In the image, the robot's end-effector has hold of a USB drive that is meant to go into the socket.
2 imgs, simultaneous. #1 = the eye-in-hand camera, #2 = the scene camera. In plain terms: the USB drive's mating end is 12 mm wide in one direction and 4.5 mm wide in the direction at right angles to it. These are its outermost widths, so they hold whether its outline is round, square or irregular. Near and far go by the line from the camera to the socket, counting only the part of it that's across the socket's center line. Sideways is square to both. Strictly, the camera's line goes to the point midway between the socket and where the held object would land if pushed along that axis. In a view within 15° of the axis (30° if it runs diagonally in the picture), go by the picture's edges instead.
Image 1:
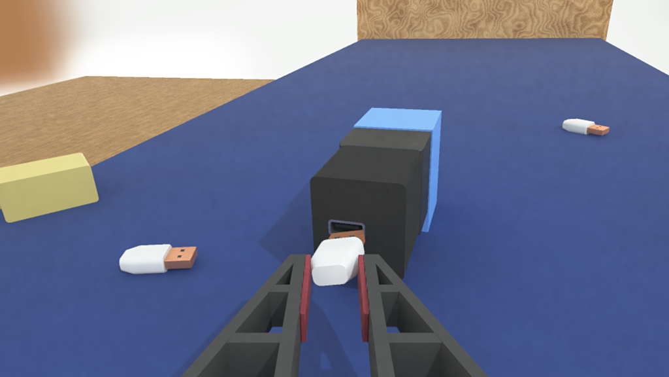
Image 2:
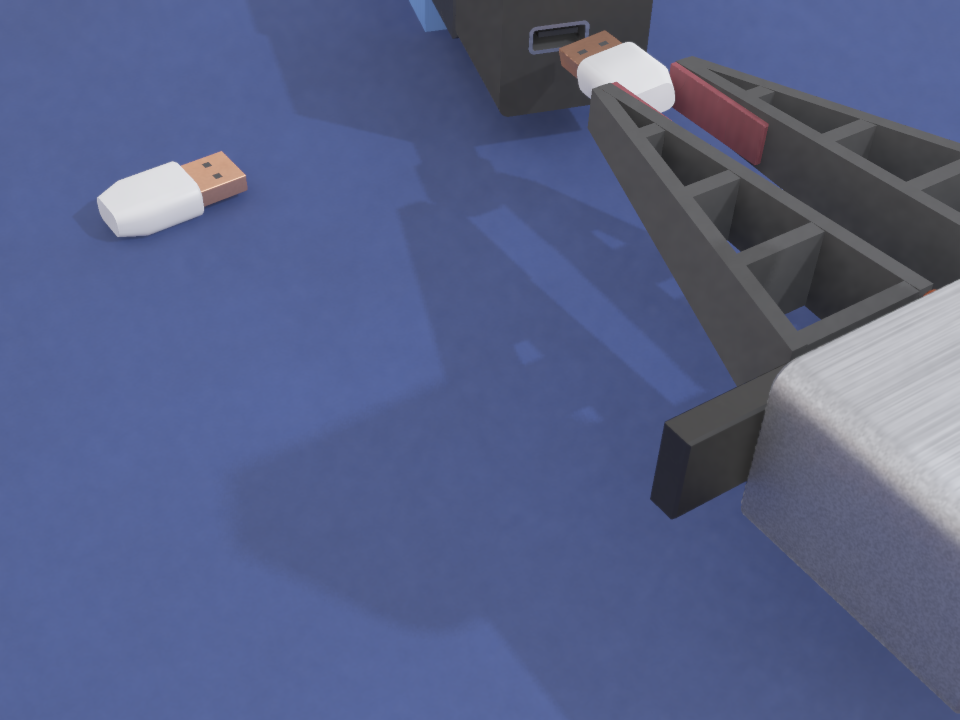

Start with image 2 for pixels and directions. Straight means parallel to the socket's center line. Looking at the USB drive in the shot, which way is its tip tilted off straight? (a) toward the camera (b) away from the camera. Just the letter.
b
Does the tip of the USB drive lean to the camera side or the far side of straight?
It leans to the far side, by 3°.
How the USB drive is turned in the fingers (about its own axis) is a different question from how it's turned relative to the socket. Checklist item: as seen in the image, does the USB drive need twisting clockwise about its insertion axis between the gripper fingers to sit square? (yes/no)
Yes
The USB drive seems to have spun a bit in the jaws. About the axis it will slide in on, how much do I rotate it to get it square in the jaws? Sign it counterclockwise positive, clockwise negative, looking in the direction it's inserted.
-11°
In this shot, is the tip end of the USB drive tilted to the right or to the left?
It's tilted to the left.
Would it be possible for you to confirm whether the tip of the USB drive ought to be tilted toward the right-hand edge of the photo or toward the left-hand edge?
It ought to be tilted toward the right-hand edge.
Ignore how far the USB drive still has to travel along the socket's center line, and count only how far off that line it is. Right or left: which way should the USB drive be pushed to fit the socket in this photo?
It should be pushed to the left.
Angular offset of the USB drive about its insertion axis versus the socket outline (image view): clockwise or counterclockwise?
counterclockwise
